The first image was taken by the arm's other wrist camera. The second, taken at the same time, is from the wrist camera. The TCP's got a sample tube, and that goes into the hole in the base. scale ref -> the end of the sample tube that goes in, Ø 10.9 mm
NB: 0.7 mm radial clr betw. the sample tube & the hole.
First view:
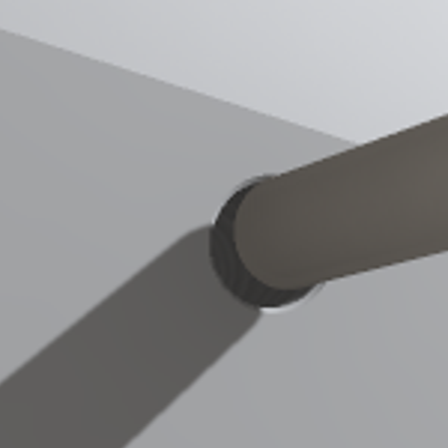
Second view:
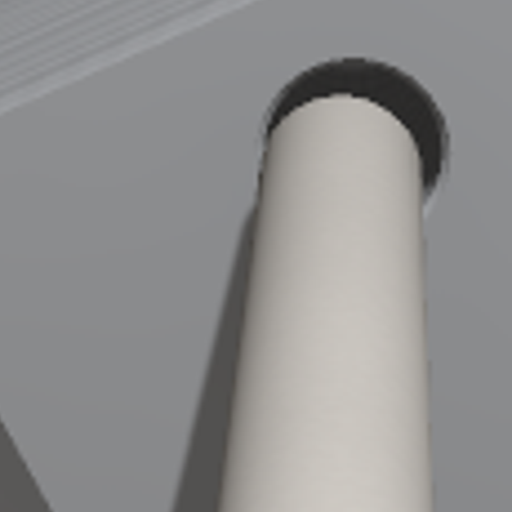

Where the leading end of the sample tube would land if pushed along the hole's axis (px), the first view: (268,237)
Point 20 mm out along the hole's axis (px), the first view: (384,211)
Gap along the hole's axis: 3.0 mm
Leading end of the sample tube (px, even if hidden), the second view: (340,172)
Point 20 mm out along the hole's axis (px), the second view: (351,269)
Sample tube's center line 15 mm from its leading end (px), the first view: (365,208)
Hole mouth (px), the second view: (352,157)
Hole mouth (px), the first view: (274,243)
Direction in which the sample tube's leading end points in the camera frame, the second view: [0.03, -0.59, 0.80]
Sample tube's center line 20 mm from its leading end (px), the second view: (335,288)
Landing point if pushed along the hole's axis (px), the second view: (341,157)
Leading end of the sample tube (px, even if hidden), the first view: (283,233)
